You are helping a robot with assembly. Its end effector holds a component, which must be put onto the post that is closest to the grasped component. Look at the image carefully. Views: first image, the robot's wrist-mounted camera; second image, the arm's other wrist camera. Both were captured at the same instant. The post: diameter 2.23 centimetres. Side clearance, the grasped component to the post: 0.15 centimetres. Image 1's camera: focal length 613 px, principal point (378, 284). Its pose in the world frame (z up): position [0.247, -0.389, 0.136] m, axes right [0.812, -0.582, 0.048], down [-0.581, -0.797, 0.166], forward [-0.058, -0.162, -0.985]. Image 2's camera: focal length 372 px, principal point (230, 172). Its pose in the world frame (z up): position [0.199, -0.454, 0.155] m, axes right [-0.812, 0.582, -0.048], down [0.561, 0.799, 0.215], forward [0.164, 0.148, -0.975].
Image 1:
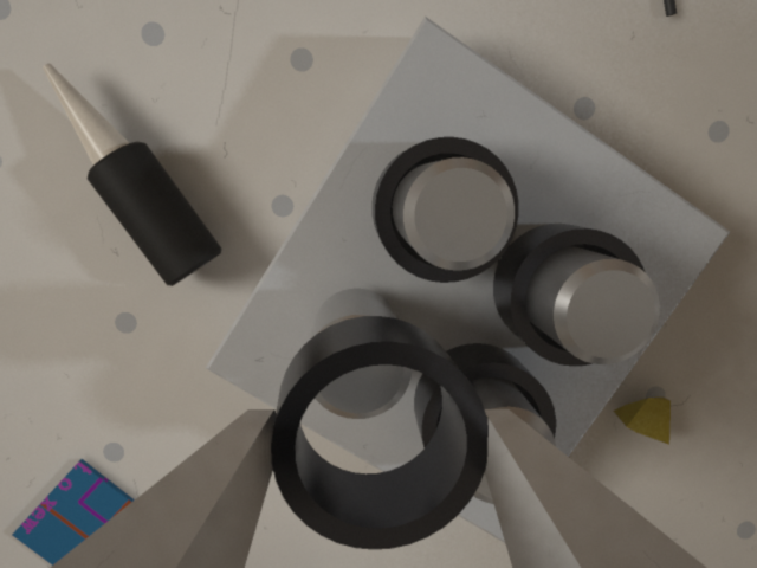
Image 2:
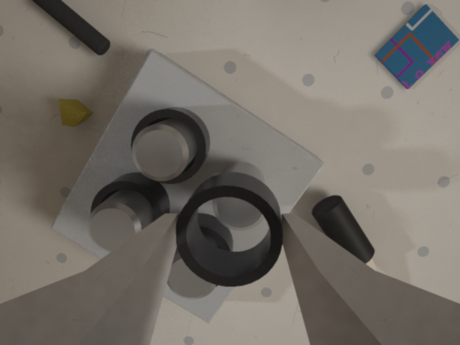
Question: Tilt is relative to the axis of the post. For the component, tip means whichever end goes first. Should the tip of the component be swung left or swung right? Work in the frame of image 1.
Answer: It should be swung right.
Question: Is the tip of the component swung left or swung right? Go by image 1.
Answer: It's swung left.
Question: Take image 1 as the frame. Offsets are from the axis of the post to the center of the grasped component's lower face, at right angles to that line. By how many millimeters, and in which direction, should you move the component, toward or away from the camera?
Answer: 1.2 mm toward the camera
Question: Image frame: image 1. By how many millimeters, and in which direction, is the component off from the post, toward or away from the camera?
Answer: 1.2 mm away from the camera
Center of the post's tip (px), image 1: (358, 370)
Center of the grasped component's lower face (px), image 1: (371, 405)
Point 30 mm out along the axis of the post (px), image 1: (361, 430)
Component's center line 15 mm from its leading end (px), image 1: (380, 440)
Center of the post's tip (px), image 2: (240, 205)
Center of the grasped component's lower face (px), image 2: (233, 217)
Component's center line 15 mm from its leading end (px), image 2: (229, 234)
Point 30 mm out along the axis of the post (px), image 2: (238, 234)
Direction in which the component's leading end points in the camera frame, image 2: [0.10, -0.22, 0.97]
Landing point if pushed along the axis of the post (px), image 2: (235, 203)
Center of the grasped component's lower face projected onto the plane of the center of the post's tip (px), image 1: (368, 375)
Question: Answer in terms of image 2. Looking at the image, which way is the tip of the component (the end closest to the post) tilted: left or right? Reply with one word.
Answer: right
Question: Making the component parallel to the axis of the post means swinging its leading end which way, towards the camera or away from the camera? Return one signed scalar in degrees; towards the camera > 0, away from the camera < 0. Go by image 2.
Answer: -1
